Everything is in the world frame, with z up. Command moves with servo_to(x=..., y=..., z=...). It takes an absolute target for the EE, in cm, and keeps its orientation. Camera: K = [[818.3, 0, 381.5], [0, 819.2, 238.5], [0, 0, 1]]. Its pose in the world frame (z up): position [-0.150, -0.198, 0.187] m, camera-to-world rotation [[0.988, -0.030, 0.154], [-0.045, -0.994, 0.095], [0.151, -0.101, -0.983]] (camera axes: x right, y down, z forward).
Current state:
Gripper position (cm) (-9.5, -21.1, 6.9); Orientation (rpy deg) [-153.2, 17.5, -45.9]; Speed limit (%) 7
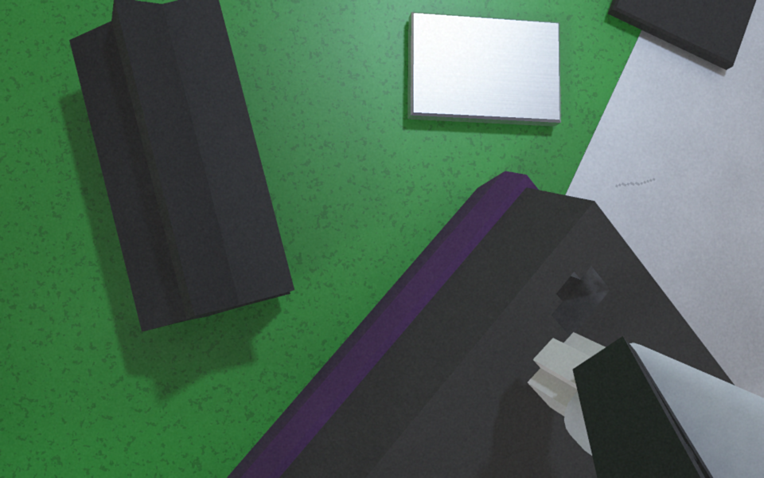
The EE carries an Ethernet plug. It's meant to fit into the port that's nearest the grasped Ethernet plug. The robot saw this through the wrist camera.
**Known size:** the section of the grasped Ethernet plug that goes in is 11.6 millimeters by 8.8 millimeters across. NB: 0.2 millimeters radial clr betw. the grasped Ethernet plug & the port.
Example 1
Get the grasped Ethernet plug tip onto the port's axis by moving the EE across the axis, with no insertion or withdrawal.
servo_to(x=-8.4, y=-20.2, z=6.8)
